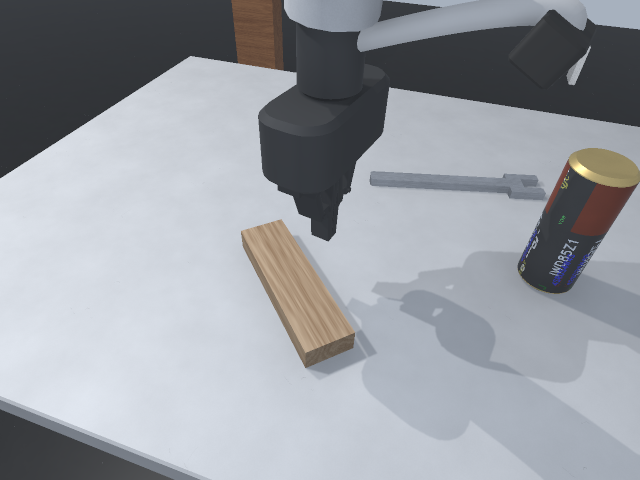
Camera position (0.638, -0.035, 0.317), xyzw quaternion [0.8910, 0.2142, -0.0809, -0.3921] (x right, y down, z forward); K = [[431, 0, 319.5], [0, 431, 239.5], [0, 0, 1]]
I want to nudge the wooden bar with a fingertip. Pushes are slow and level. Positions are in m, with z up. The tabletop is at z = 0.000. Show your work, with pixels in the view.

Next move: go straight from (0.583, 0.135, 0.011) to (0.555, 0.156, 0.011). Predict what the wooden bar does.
Center of mass: (291, 284)
Path: (343, 373) to (324, 339)
The line of the push goes through the center of mass.
That leaves almost no lever to turn it.
Answer: It slides along with almost no turn.
